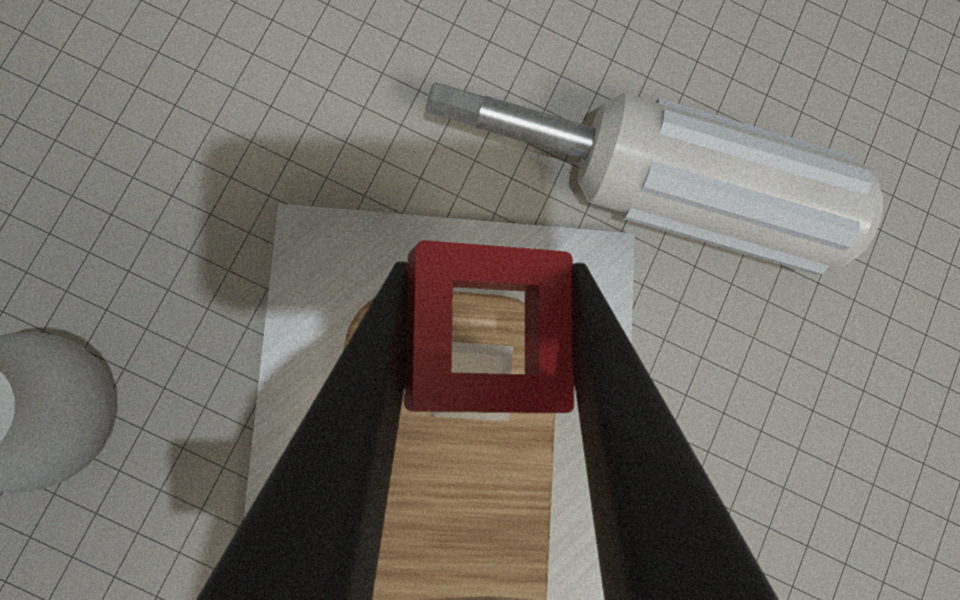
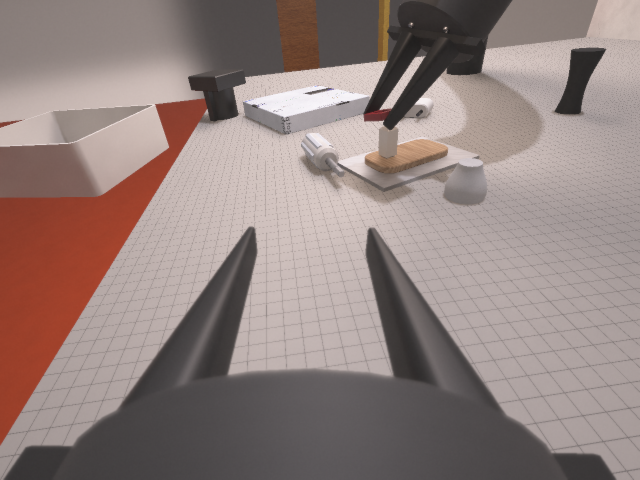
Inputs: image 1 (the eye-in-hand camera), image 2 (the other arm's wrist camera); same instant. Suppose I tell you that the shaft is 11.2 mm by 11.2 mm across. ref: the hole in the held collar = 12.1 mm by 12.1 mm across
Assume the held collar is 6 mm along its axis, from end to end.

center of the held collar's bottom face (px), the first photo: [483, 332]
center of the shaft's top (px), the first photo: [475, 380]
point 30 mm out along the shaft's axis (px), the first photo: [498, 367]
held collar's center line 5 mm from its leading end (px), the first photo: [495, 328]
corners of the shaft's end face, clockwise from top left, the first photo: [450, 352], [502, 355], [499, 408], [446, 405]
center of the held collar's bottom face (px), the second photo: [382, 118]
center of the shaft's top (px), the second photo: [388, 126]
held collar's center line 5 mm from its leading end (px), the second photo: [382, 112]
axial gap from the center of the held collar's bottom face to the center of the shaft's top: 8.0 mm
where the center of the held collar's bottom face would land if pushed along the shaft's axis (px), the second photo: [382, 128]
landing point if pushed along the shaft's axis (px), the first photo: [478, 337]
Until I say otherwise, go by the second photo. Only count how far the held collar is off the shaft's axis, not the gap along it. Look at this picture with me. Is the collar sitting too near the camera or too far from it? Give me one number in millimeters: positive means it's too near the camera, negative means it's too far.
+3.9 mm
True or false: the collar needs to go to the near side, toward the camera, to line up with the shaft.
False
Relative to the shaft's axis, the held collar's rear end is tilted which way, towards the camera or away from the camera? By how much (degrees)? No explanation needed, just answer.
9 deg away
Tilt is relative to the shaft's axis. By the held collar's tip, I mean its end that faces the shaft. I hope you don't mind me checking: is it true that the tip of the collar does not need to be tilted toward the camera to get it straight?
Yes
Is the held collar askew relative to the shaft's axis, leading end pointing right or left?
right
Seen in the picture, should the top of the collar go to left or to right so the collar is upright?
right
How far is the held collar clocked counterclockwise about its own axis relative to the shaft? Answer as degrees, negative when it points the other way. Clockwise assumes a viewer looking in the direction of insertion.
3
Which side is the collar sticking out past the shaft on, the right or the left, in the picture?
left
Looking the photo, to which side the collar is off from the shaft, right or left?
Left
